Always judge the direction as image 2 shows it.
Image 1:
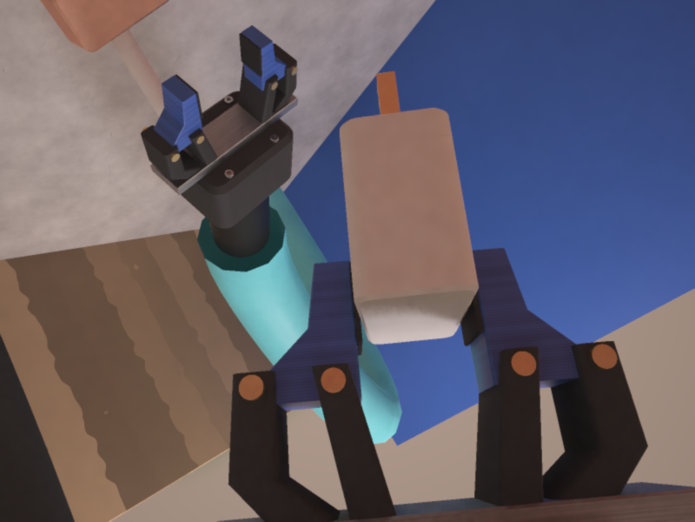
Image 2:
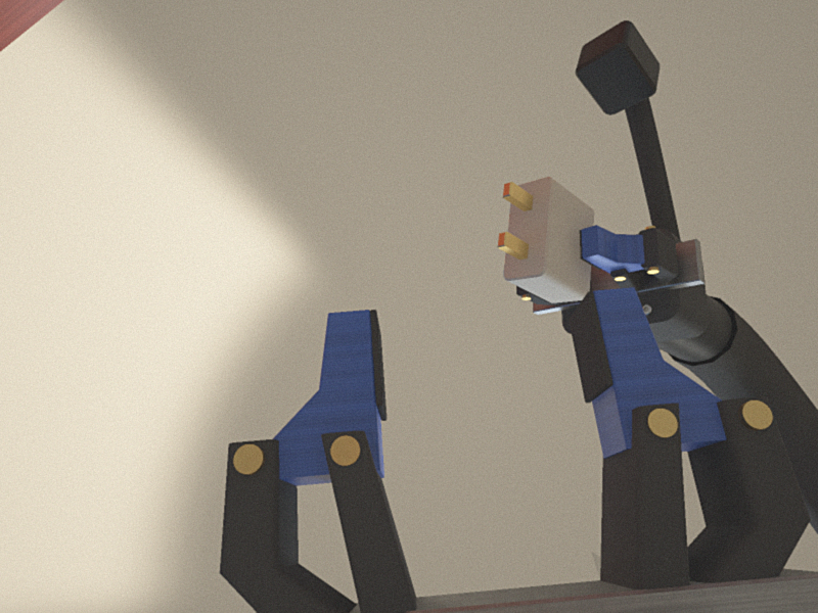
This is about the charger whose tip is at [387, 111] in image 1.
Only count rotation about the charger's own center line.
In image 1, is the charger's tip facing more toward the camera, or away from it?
away

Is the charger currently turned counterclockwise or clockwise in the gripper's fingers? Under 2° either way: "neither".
clockwise

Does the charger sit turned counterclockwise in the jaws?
no
